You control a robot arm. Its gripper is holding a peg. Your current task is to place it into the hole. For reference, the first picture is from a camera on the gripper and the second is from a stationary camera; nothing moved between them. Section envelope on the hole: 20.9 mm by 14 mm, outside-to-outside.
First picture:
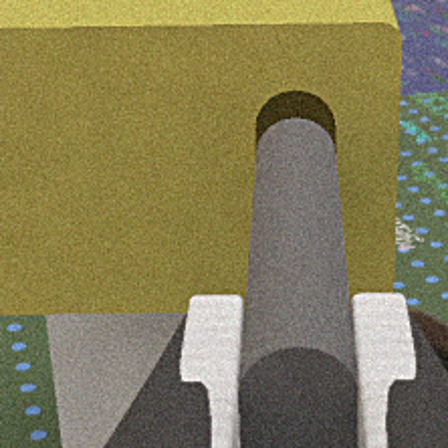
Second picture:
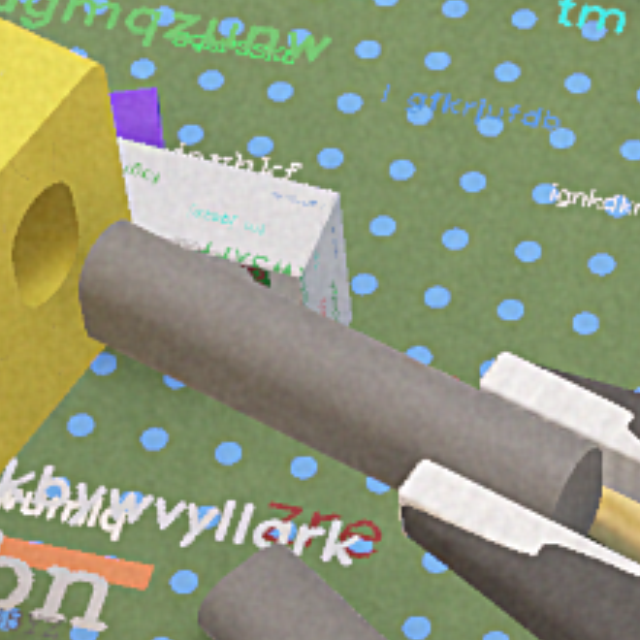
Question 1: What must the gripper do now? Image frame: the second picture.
Shift the peg 0.7 mm towards the camera. Then push it straight in.
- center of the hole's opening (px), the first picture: [295, 148]
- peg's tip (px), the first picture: [295, 175]
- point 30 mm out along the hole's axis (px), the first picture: [296, 218]
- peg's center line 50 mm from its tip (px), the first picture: [297, 321]
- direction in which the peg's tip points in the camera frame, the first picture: [0.01, -0.47, 0.88]
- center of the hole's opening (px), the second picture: [46, 245]
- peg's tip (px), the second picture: [109, 279]
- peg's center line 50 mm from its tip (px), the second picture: [420, 432]
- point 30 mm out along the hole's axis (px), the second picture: [226, 333]
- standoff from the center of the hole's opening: 10.6 mm
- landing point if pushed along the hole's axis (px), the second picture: [46, 249]
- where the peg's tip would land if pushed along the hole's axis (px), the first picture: [295, 152]

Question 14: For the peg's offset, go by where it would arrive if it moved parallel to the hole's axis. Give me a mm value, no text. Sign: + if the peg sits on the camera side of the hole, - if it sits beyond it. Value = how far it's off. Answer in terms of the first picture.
-0.8

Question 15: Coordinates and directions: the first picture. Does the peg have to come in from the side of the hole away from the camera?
Yes

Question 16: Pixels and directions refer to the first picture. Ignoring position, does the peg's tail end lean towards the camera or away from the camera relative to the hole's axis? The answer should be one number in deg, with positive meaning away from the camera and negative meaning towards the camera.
0
